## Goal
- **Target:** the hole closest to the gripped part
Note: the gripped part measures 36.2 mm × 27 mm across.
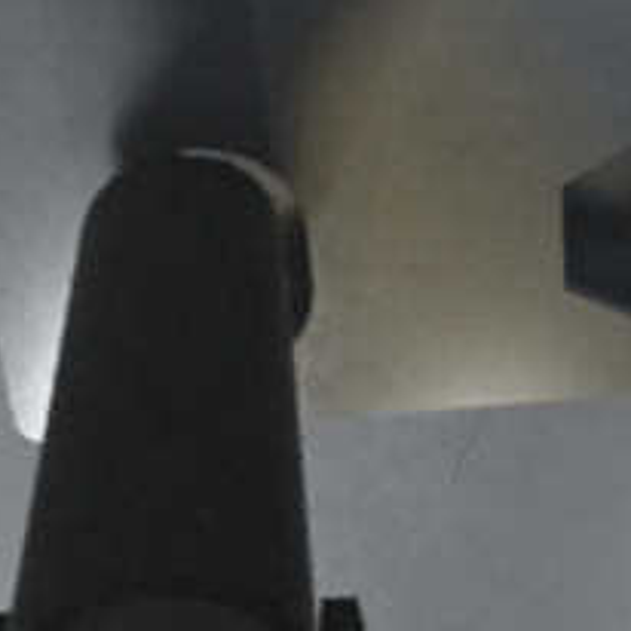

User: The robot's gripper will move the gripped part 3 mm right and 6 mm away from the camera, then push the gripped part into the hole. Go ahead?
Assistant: Not yet. Swing the gripped part's tail end 5 degrees left, pivoting on its tip. Then make that move, and slide it straight in.

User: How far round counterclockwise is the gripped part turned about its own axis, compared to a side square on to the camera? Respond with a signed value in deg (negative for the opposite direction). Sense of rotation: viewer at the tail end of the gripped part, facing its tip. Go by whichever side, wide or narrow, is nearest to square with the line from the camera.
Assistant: 9
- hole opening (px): (208, 267)
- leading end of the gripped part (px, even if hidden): (186, 263)
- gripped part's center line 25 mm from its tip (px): (181, 393)
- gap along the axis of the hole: 8 mm
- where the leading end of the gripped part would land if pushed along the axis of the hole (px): (193, 229)
